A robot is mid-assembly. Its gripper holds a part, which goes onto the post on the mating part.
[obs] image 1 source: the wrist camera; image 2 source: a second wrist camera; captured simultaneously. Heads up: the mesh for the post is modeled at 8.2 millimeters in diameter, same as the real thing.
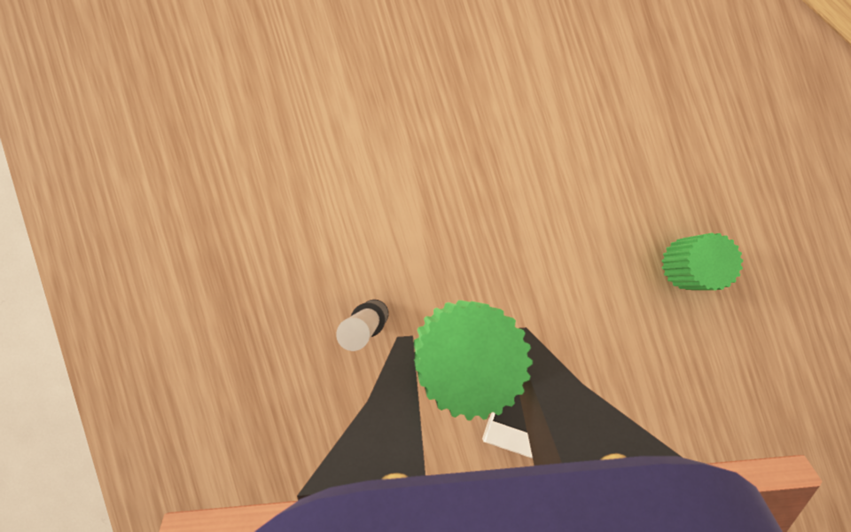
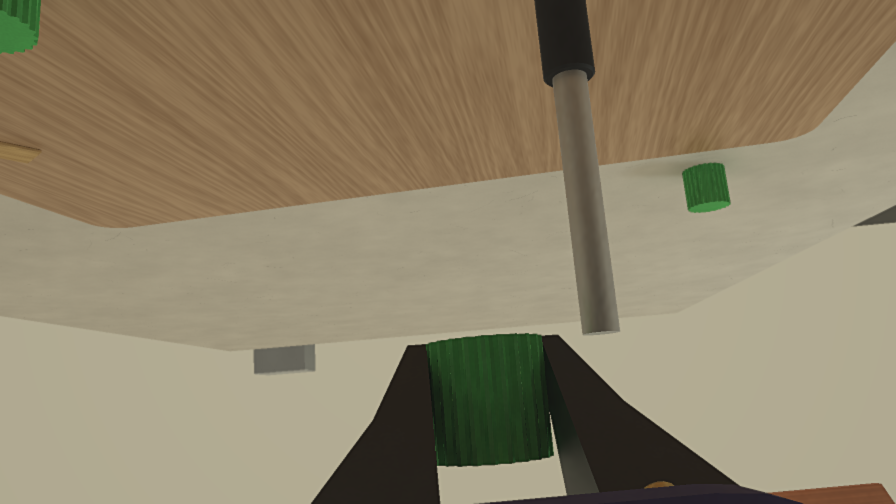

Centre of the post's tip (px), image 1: [353, 334]
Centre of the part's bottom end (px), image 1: [461, 348]
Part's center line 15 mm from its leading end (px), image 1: [469, 356]
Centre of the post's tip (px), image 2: [601, 333]
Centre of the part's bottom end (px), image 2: [483, 340]
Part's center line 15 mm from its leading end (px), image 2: [489, 413]
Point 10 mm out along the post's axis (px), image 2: [607, 379]
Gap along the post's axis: 0.1 mm
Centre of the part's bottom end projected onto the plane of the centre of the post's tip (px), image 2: [483, 339]
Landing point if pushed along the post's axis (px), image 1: [461, 348]
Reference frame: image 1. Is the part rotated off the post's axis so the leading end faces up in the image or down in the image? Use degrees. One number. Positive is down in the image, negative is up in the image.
0
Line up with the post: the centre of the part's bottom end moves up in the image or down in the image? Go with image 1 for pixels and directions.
Up
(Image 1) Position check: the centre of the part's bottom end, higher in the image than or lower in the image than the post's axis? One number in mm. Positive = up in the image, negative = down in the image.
-3.8
